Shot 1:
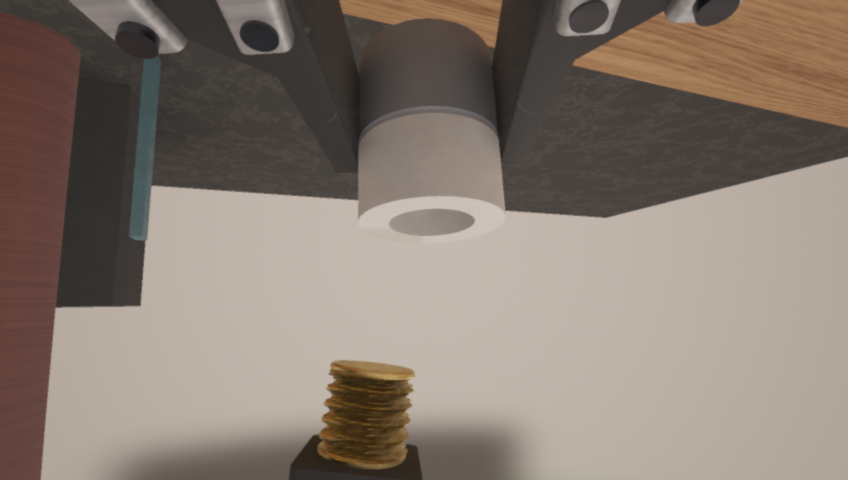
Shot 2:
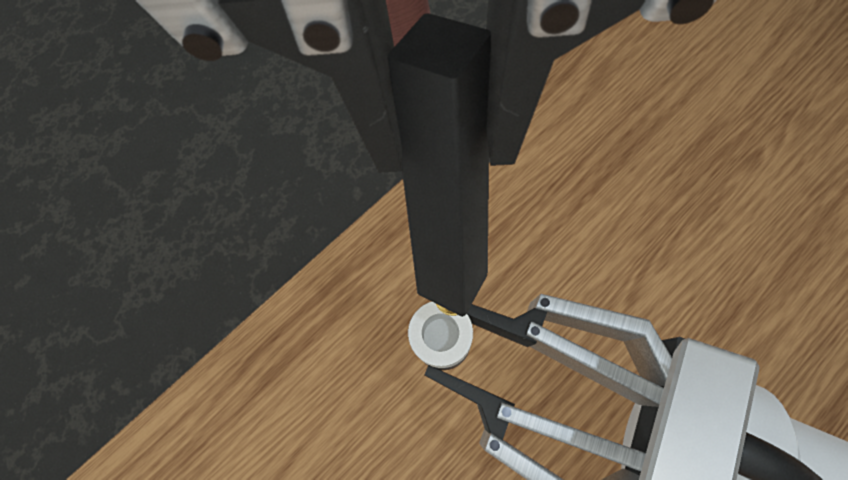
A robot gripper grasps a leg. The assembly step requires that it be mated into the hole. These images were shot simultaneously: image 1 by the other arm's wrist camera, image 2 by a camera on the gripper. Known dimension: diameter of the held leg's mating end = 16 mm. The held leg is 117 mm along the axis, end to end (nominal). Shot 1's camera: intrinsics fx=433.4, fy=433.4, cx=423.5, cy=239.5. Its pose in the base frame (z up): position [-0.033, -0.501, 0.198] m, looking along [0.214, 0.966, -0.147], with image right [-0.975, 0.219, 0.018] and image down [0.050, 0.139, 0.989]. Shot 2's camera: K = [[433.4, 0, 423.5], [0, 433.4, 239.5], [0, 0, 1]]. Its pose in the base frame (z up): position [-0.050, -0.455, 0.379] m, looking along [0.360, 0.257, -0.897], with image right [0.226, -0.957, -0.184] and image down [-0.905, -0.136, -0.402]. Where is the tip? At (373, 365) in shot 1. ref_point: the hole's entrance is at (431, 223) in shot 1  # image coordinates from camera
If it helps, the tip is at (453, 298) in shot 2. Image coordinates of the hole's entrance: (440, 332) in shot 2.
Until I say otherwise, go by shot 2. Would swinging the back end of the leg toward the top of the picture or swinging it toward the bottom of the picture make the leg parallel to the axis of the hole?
down
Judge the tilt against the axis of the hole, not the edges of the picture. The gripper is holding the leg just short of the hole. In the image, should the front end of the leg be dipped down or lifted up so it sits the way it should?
up
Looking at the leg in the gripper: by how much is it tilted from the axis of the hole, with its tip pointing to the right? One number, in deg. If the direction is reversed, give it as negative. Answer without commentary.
0
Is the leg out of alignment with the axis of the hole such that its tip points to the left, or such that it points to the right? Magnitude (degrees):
0°
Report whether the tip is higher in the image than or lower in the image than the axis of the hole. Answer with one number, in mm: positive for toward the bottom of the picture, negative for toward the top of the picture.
-9.9
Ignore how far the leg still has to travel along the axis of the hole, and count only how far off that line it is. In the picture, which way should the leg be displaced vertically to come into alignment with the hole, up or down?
Down
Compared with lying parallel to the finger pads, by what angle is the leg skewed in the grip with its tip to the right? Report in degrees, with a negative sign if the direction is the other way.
0
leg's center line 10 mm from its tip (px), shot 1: (365, 424)
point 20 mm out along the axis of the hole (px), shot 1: (436, 323)
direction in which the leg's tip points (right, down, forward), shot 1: [0.12, -0.97, 0.20]
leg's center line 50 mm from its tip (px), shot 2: (449, 236)
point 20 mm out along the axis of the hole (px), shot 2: (438, 325)
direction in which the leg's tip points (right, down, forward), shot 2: [0.08, 0.50, 0.87]
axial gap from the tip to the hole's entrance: 27.2 mm
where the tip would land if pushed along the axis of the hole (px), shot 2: (453, 310)
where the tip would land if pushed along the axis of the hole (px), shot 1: (373, 223)
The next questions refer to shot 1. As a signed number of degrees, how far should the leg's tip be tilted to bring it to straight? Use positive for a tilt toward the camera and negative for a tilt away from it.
-5°
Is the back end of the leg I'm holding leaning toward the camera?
No.
